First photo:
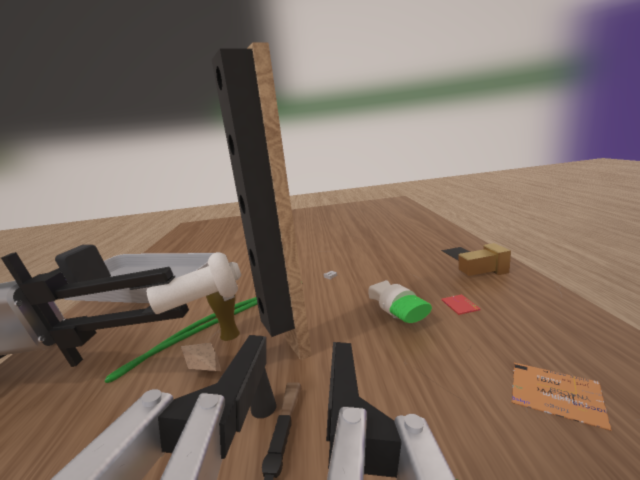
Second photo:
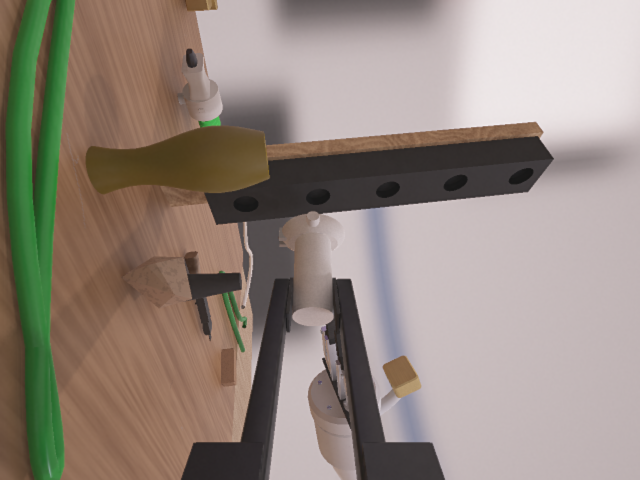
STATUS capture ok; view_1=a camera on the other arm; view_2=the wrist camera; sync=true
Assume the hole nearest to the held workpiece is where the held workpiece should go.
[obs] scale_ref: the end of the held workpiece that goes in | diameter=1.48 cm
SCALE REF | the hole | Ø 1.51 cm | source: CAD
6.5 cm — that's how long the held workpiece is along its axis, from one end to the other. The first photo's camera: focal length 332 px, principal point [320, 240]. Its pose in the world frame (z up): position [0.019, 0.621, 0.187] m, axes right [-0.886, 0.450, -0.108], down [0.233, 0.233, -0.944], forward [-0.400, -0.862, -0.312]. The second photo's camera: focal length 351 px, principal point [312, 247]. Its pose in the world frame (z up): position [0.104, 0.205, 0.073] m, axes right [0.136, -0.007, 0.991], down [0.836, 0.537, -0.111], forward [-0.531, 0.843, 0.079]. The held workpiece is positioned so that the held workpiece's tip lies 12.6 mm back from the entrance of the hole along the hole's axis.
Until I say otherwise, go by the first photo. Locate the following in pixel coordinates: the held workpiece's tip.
[239, 269]

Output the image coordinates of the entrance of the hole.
[252, 257]

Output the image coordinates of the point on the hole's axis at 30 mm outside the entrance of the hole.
[214, 267]

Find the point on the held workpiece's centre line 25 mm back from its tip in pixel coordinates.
[207, 280]

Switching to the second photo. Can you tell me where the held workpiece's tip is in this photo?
[312, 218]

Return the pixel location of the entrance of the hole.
[318, 197]

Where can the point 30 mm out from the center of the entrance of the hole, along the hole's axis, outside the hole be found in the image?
[325, 237]

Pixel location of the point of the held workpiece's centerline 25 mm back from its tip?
[312, 251]

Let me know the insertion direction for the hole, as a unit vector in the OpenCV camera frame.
[-0.14, -0.84, 0.53]

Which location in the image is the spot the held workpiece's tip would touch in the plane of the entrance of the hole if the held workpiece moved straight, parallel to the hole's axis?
[310, 202]

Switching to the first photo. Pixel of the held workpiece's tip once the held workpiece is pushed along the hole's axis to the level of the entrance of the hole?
[254, 264]

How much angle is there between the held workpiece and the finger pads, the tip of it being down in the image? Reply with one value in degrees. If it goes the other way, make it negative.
0

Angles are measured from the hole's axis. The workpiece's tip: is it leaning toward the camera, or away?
toward

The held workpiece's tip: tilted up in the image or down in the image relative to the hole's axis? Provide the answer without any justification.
up

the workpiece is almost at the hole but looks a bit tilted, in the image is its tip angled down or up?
its tip is angled up.

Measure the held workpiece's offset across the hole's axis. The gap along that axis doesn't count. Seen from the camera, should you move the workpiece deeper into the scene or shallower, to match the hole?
Deeper

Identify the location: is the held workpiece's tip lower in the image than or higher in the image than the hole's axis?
lower

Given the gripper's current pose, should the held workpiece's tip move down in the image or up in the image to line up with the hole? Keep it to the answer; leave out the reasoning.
up

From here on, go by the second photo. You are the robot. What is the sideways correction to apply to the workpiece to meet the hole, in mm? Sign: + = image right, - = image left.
+5.4 mm

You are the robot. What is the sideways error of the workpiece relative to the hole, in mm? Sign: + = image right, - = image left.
-5.4 mm
